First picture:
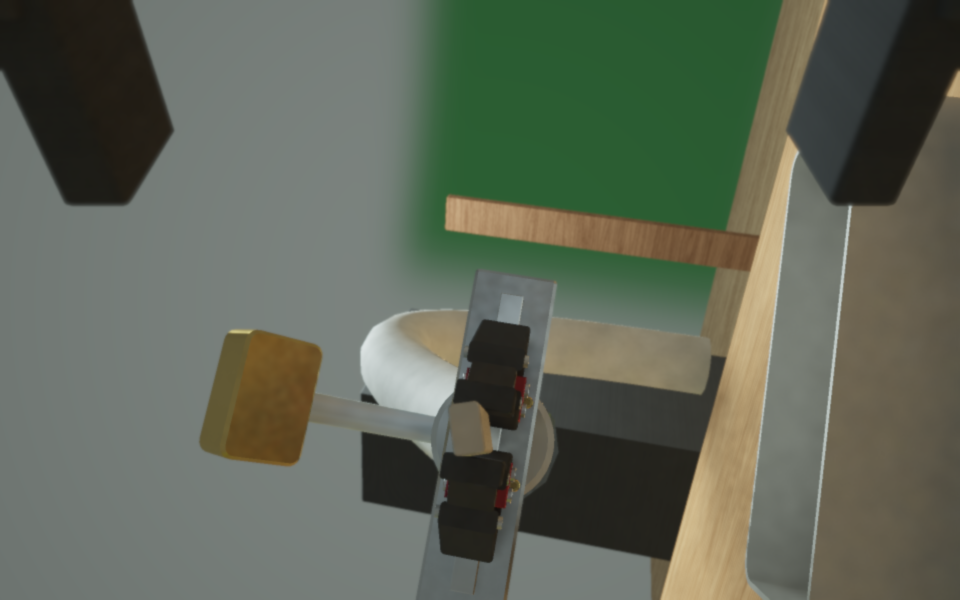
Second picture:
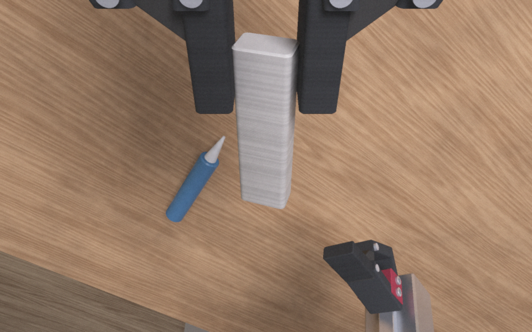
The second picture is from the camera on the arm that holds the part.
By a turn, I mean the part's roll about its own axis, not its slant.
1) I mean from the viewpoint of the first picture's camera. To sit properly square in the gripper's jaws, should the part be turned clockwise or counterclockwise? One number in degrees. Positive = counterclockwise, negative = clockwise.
-18

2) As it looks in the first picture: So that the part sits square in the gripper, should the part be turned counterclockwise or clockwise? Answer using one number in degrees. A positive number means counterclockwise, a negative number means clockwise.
-18

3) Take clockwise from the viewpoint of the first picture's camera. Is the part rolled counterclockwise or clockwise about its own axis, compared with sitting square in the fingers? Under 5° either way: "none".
Counterclockwise
